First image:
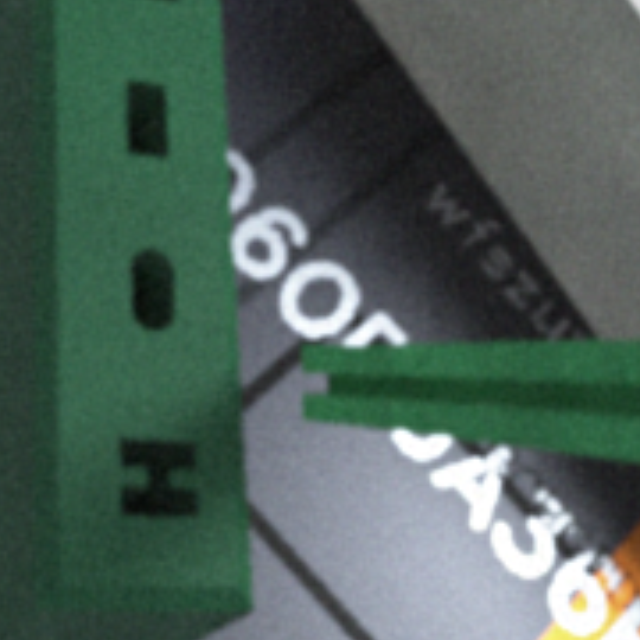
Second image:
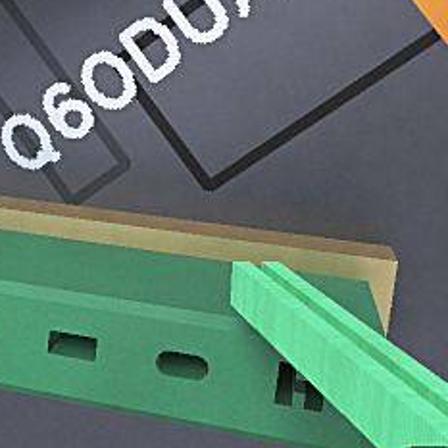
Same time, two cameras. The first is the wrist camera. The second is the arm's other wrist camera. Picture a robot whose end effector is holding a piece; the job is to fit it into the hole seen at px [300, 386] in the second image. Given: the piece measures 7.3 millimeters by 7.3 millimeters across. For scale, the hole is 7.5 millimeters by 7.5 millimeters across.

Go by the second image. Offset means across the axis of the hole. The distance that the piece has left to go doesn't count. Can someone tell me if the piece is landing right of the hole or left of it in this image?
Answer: It's landing left of it.
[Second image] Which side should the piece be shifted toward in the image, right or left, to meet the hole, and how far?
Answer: Right, 8.0 mm
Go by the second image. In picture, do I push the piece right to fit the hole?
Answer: Yes
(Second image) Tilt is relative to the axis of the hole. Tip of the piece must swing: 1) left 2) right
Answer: 2
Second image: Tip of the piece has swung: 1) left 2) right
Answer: 1
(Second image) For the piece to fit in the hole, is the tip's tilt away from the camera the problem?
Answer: No
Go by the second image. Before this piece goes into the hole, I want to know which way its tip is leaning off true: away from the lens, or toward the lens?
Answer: Toward the lens
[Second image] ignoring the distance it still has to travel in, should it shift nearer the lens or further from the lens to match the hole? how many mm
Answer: further from the lens, 18.1 mm
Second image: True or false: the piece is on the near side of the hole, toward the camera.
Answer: True
